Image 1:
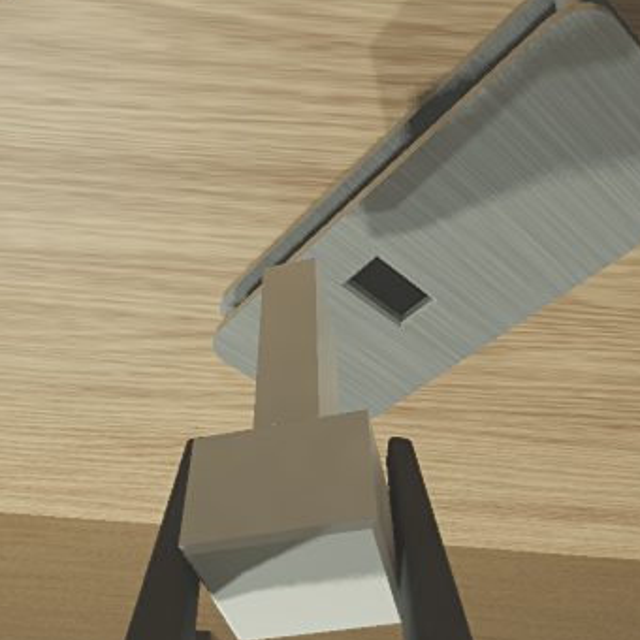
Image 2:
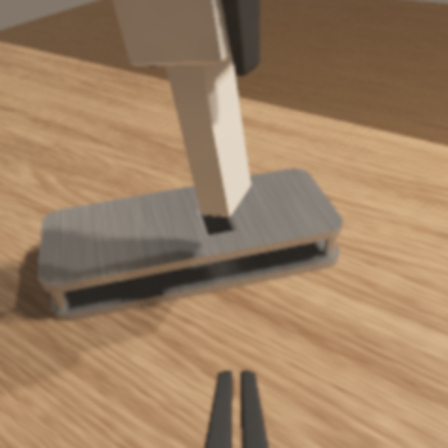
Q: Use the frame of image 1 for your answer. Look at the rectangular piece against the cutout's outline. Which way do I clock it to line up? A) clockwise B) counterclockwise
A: B
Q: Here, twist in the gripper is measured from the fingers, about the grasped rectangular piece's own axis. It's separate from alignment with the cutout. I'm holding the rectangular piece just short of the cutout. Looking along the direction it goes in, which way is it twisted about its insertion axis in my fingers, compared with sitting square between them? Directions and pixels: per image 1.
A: Counterclockwise
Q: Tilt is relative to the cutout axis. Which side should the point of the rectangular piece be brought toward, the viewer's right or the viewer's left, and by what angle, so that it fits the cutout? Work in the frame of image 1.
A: The viewer's right, 4°
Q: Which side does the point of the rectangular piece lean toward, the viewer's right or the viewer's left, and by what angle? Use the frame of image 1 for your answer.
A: The viewer's left, 4°
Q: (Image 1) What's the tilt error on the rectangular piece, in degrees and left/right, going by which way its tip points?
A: 4° left
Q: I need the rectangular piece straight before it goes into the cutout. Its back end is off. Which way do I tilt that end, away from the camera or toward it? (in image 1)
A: Away from the camera.
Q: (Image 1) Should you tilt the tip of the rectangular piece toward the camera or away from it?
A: toward
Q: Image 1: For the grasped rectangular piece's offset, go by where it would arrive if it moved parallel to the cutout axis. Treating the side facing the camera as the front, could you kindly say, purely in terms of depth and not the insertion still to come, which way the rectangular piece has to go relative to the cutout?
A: Toward the back
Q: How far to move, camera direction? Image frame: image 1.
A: 18.9 mm away from the camera.
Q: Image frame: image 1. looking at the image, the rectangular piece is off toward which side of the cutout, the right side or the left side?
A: the left side
